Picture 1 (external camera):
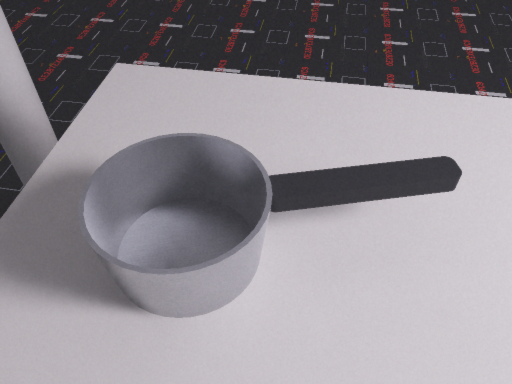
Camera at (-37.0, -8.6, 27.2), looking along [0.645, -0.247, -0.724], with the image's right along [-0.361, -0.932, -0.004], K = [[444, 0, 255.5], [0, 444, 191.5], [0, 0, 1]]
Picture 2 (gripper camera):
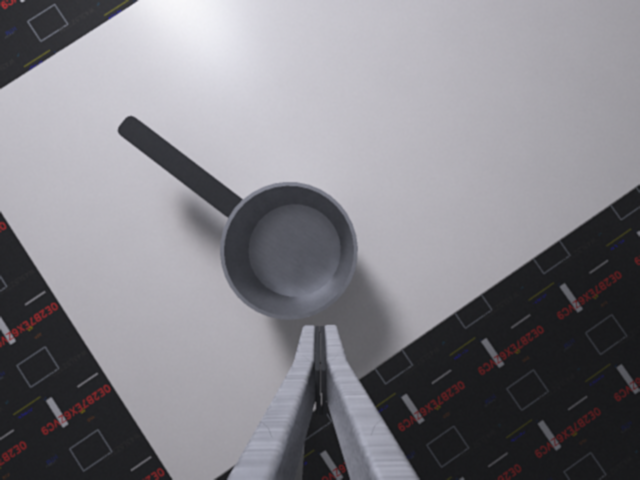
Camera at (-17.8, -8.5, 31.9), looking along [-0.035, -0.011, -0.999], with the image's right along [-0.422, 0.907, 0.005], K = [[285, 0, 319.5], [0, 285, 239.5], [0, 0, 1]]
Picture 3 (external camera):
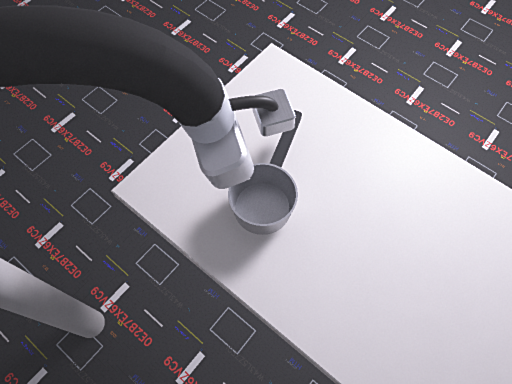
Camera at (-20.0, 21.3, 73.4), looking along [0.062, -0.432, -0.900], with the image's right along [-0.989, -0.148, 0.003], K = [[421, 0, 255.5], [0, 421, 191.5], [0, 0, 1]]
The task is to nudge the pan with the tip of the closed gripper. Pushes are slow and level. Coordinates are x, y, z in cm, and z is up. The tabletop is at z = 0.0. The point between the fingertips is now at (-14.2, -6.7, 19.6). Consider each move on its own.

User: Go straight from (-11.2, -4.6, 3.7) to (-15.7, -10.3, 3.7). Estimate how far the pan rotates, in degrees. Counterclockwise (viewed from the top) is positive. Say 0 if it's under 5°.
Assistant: 0

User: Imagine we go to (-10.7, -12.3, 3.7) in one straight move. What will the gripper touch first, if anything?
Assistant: The pan

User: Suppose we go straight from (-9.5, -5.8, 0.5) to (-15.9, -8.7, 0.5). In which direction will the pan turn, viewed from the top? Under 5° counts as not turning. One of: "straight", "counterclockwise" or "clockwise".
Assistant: counterclockwise

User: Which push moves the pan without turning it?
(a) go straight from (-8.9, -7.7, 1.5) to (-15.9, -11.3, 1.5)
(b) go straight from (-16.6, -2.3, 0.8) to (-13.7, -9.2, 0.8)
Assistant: (a)

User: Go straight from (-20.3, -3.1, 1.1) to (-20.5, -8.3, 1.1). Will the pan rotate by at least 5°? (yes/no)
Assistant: yes

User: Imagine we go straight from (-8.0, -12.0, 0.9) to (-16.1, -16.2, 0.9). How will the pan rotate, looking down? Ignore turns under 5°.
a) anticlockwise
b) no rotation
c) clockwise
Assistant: c

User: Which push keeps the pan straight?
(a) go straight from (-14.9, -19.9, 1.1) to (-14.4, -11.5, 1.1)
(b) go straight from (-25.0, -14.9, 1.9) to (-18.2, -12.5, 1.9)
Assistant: (b)
